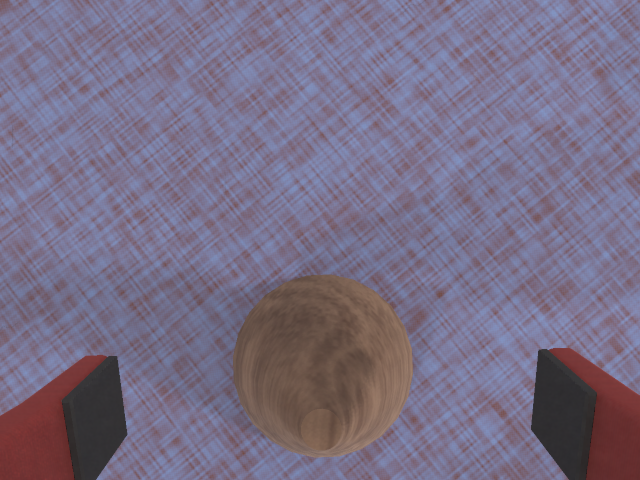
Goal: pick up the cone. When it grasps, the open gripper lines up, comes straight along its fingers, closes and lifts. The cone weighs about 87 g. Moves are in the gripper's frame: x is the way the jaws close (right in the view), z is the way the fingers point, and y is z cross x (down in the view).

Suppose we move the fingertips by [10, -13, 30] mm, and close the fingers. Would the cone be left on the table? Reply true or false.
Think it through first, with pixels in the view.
Open fingertips: [193, 307] and [522, 302]
Their height above the table: 51 mm
Way in: clear.
Between the pads: nothing. They close 3 mm to the side of it.
Answer: true
